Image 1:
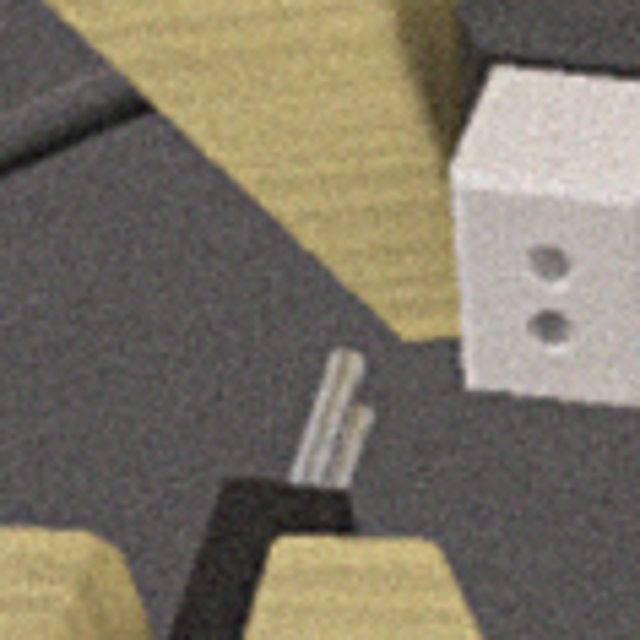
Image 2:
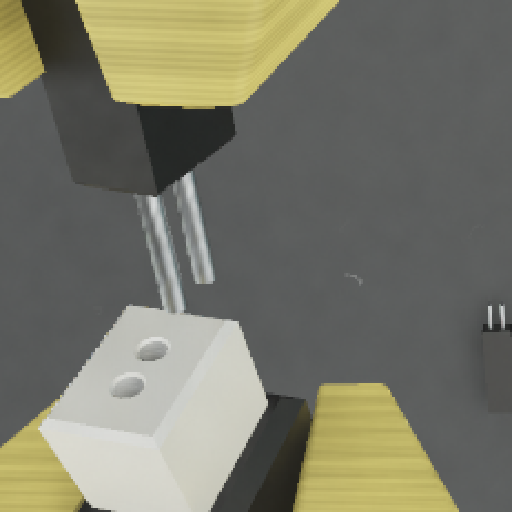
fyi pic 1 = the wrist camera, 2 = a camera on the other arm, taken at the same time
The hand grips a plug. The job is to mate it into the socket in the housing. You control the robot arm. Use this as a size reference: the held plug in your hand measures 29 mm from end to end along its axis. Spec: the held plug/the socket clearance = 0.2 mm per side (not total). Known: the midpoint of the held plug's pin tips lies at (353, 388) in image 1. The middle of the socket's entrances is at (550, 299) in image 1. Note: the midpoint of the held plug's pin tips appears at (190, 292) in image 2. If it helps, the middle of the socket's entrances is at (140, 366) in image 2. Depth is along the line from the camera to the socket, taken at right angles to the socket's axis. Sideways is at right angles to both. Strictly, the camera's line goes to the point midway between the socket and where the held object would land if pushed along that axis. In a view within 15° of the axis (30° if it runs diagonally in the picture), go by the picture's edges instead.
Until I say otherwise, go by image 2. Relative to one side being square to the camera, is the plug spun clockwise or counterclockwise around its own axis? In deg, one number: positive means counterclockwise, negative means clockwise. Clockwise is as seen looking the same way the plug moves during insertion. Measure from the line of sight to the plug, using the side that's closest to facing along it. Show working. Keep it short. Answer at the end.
Across its tip, its midline runs from (181, 290) to (200, 294)
Square to the camera, that would run from (179, 294) to (202, 290)
So it's rolled about 36° clockwise
=> -36
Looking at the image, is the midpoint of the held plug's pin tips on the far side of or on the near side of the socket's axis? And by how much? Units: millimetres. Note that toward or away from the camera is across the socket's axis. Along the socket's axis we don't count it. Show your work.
Image 2: tip at (190, 292), socket at (140, 366)
Image 1: tip at (353, 388), socket at (550, 299)
Let g be the gap along the axis, d the offset away from image 2's camera, and s the offset to the right in image 2
s ≈ 3.4 mm
In image 2 it looks 2.2 mm out along the axis: 0.74 g + 0.67 d - 0.03 s = 2.2
In image 1 it looks -4.8 mm across the axis (right is positive): 0.87 d - 0.49 s = -4.8
Solving: g = 6.4 mm, d = -3.6 mm
=> 3.6 mm to the near side
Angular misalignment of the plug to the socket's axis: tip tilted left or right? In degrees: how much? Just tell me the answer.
8° left
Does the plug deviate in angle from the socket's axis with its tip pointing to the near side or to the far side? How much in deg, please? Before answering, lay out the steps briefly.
If it were straight, the plug would be seen about 51° from end-on
It's seen about 60° from end-on
Its tail end leans 60 - 51 = 9° to the far side, so its tip points to the near side
=> 9° to the near side
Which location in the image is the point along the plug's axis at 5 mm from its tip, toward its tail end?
(166, 188)
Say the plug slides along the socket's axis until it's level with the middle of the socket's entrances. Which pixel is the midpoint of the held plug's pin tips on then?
(229, 385)
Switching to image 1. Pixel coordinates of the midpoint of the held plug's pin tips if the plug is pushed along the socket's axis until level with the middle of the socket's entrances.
(402, 277)
